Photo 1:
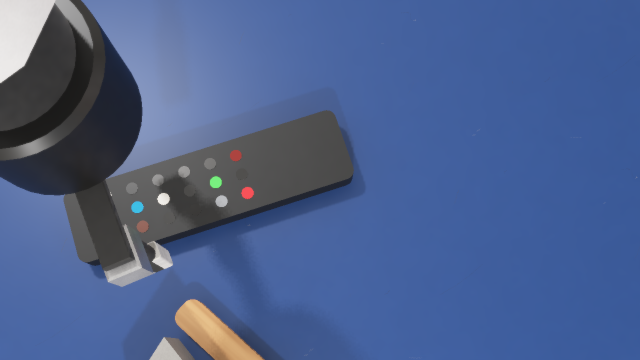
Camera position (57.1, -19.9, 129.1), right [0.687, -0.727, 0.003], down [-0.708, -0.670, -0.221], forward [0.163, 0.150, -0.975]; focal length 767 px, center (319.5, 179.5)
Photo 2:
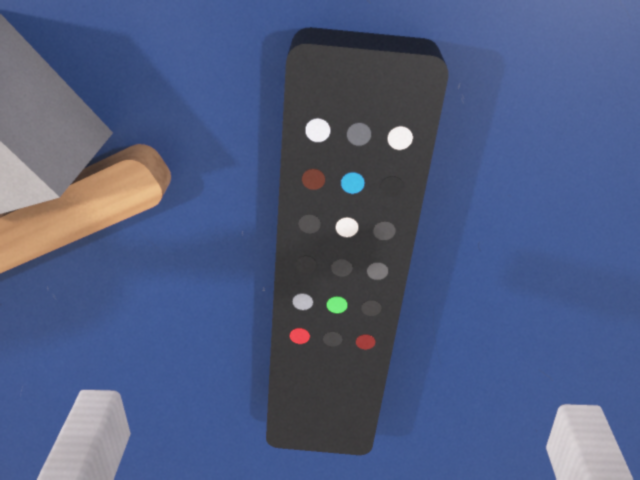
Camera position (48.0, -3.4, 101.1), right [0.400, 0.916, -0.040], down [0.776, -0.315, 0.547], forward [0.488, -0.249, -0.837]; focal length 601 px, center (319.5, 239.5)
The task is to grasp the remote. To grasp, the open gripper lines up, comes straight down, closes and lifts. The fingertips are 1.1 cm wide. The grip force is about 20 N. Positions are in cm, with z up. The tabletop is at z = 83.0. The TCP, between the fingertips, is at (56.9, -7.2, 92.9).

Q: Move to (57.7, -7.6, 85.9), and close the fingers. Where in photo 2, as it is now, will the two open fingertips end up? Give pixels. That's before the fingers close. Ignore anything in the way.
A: (201, 254) and (481, 260)

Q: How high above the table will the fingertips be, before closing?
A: 2.9 cm

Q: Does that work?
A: No.

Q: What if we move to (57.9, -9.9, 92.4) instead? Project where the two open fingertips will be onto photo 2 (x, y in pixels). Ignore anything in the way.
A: (60, 452) and (435, 464)

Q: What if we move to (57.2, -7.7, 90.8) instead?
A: (142, 355) and (507, 366)

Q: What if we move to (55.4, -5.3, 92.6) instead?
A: (171, 324) and (636, 336)

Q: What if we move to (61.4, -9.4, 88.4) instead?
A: (194, 406) and (470, 415)

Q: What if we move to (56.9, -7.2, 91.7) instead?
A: (142, 370) and (536, 382)

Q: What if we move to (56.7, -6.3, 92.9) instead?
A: (160, 396) and (598, 409)
